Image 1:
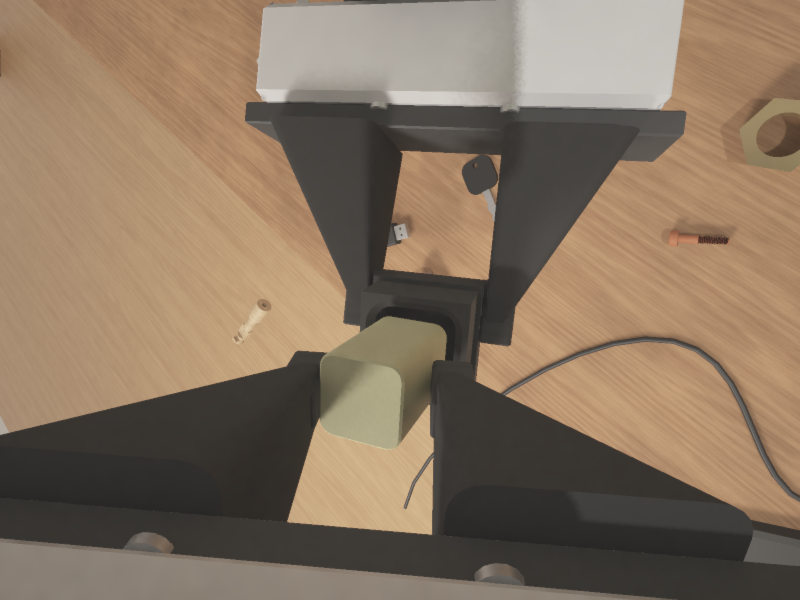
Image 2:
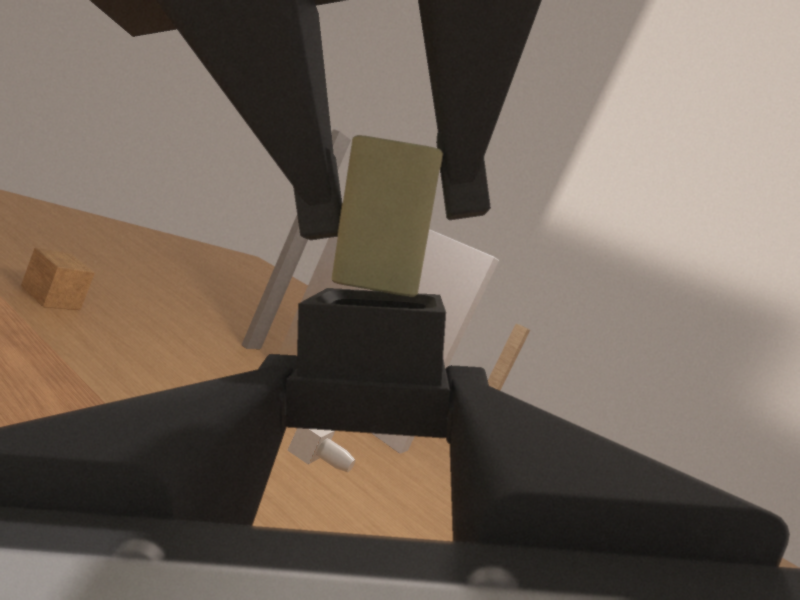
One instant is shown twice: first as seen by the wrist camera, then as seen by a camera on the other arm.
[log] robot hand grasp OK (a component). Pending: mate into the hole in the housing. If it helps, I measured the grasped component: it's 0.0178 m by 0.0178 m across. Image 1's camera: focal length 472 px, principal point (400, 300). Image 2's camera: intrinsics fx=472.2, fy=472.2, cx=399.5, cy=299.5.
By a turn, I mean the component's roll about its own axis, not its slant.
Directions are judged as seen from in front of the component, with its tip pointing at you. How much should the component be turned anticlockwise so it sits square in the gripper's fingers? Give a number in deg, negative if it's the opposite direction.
-1
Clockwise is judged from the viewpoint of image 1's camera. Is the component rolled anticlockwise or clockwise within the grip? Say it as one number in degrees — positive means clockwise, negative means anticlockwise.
+1
